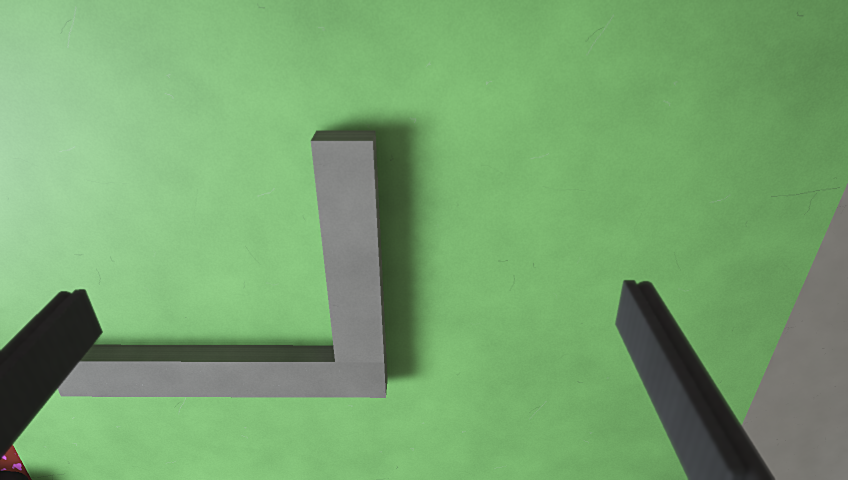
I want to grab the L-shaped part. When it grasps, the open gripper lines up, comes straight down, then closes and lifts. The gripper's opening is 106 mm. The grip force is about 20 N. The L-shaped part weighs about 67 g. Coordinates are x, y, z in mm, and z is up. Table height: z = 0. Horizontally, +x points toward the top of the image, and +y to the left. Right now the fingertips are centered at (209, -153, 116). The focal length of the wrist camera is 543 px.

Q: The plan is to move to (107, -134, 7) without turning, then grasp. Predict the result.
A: It's held firmly, and lifts cleanly.
